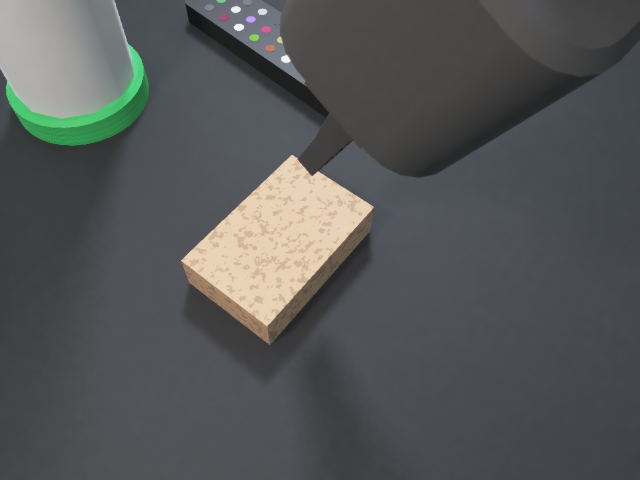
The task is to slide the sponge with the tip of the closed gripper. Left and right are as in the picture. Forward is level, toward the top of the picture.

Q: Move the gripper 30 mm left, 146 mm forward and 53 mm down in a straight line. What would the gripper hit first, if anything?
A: Nothing
